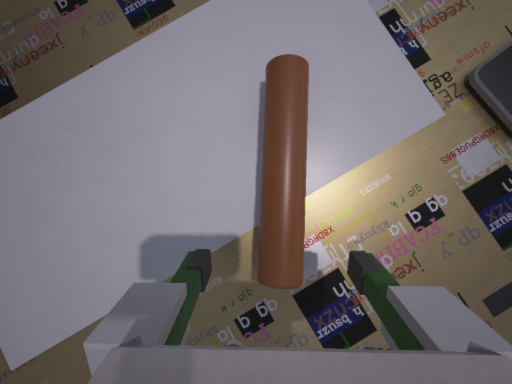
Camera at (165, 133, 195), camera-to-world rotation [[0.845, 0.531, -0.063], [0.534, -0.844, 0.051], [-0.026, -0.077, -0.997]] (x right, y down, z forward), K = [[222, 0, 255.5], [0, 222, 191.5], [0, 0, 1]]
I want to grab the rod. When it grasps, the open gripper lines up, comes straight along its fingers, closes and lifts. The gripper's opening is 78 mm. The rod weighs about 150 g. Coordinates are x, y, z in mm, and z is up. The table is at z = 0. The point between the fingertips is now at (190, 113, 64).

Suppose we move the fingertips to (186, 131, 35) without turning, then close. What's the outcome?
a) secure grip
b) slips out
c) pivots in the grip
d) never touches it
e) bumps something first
b
